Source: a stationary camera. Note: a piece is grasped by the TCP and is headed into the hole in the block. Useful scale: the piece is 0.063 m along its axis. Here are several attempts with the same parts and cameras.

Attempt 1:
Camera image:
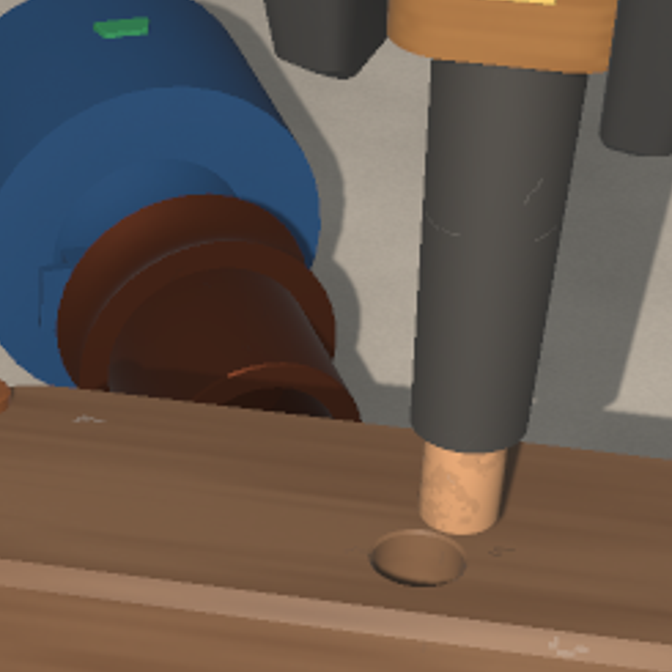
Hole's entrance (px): (418, 558)
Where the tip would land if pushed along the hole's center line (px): (454, 547)
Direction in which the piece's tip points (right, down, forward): [0.00, 0.75, 0.66]
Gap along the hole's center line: 3.5 mm

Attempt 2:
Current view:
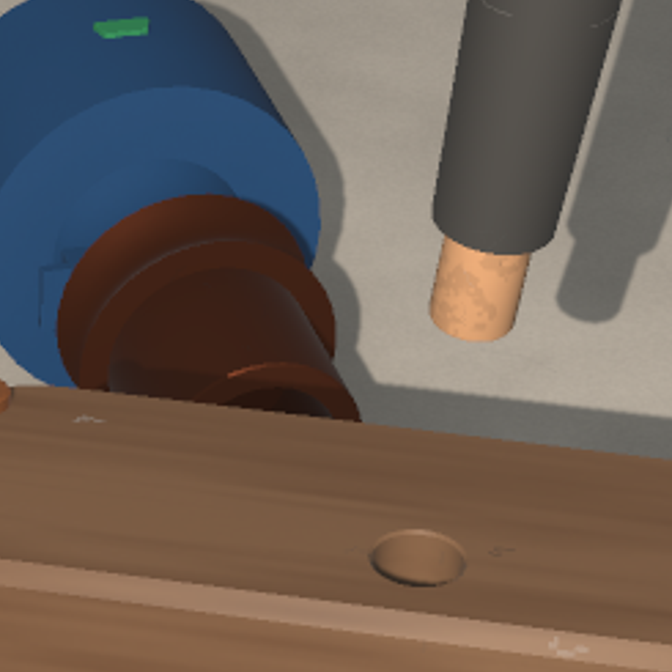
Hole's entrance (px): (418, 558)
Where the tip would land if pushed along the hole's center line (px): (441, 581)
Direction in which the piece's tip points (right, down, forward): [-0.09, 0.71, 0.69]
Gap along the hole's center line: 25.1 mm

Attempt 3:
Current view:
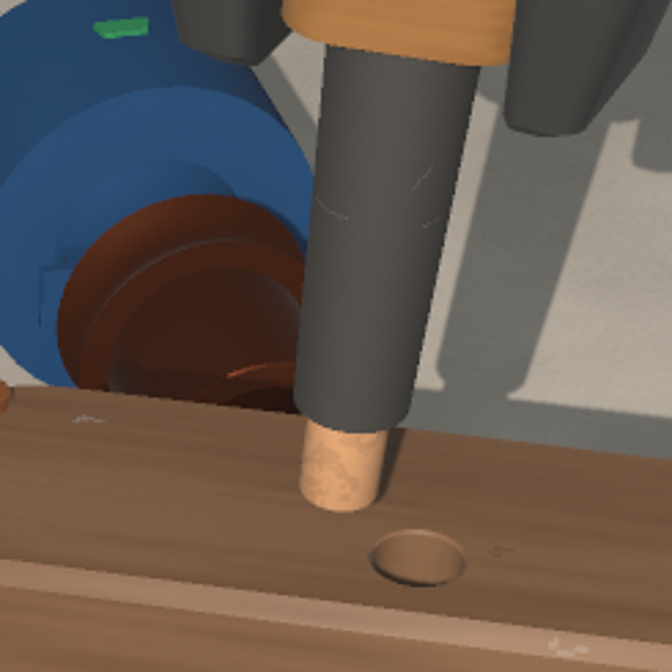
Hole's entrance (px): (418, 558)
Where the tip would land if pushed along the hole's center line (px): (334, 532)
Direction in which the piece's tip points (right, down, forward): [-0.04, 0.73, 0.69]
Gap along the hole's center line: 4.5 mm

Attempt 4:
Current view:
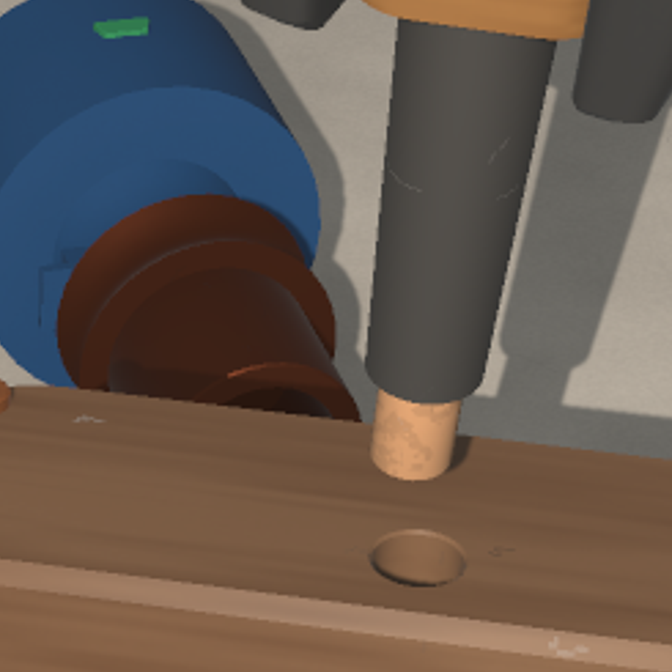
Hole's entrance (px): (418, 558)
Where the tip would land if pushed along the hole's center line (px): (400, 553)
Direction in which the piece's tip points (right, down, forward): [-0.03, 0.69, 0.72]
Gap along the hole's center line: 9.7 mm

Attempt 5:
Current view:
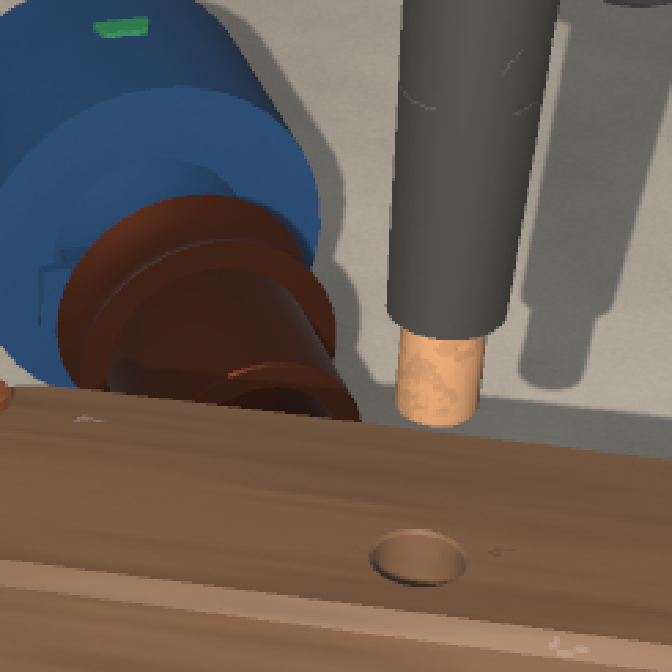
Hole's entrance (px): (418, 558)
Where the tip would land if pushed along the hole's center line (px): (419, 559)
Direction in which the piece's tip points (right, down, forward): [0.00, 0.75, 0.66]
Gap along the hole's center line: 15.2 mm

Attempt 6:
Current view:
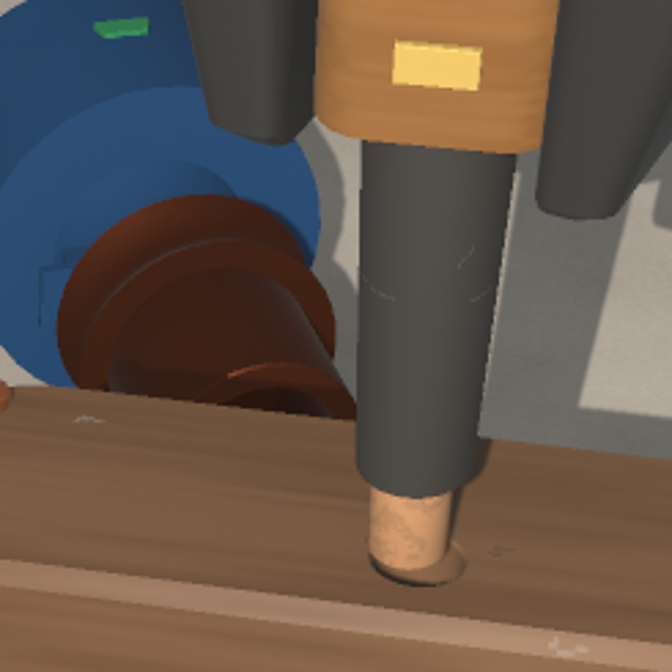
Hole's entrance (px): (418, 558)
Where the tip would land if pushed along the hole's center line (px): (406, 551)
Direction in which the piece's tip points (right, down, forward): [0.04, 0.68, 0.73]
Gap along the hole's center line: 0.7 mm

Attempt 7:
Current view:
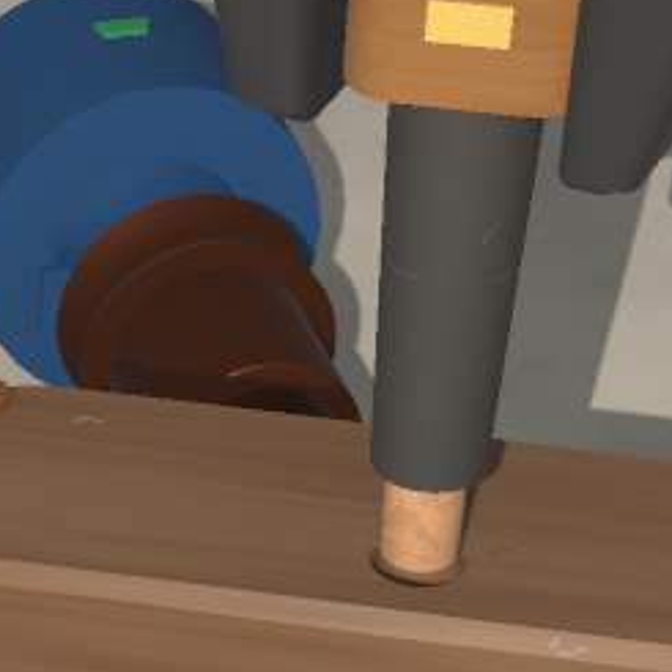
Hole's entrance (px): (418, 558)
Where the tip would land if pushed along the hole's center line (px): (418, 558)
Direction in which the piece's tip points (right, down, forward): [0.00, 0.75, 0.66]
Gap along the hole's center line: 0.8 mm

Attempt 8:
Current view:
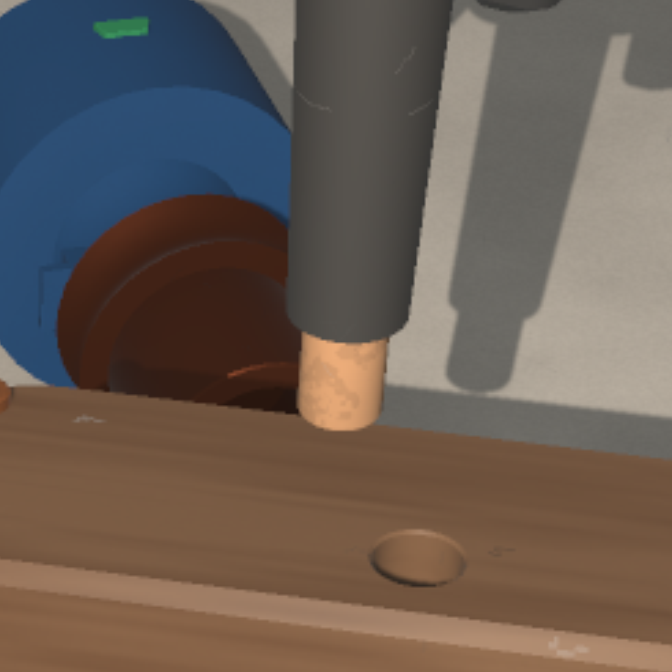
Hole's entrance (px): (418, 558)
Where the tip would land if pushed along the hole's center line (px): (324, 581)
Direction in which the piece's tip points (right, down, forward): [0.00, 0.75, 0.66]
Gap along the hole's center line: 16.8 mm
